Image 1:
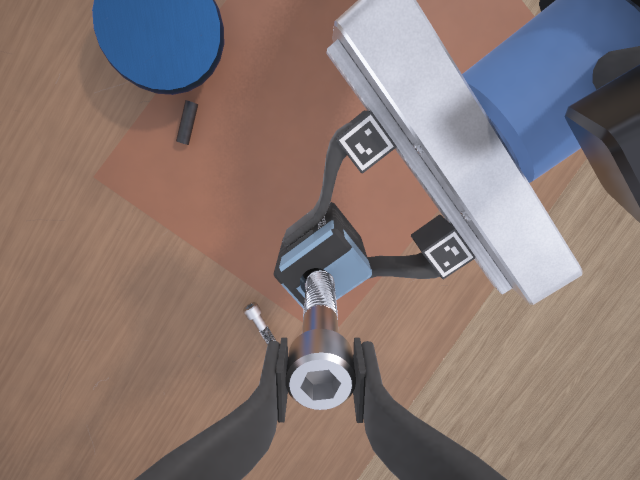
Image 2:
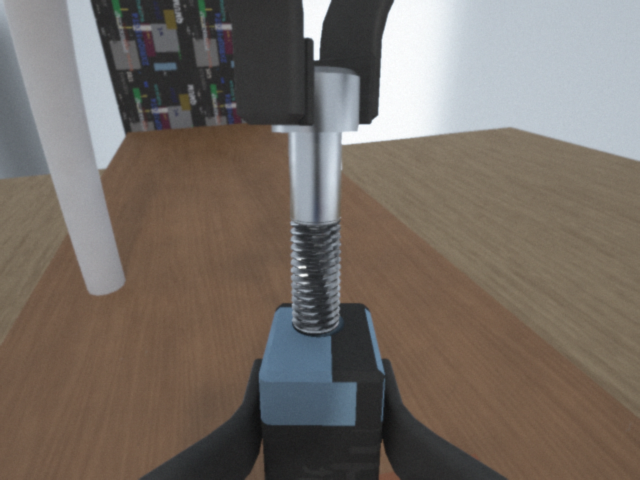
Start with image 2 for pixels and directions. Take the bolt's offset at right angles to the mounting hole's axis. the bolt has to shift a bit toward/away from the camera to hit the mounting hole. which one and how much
away, 2 mm
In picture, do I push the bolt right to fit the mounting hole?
Yes
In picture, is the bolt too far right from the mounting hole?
No
